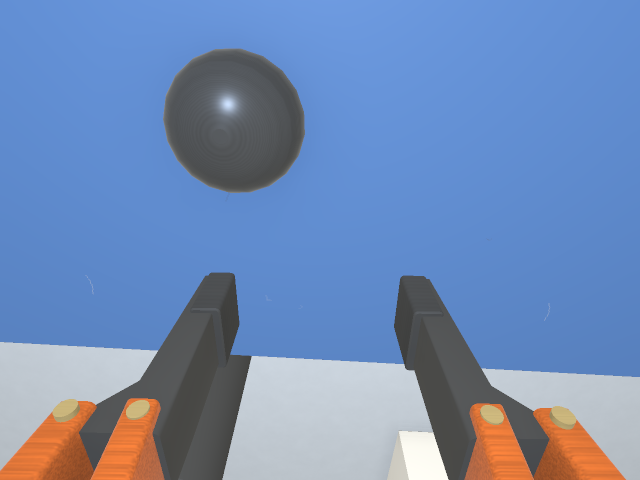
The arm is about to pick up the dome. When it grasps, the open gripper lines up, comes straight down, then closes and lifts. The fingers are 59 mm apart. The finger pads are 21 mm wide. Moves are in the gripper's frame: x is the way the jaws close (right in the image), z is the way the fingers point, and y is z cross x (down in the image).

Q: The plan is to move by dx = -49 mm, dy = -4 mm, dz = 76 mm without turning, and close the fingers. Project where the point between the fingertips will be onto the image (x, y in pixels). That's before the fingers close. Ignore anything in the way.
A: [229, 213]

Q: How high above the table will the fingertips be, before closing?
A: 19 mm

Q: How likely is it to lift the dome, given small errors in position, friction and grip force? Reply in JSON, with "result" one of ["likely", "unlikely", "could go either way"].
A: {"result": "unlikely"}

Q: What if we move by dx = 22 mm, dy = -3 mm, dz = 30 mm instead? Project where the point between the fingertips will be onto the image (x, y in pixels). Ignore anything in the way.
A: [367, 256]

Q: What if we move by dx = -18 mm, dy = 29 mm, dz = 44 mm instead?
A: [282, 296]

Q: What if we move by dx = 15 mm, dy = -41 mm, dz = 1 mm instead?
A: [365, 195]

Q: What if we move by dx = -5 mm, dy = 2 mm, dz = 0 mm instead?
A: [303, 305]
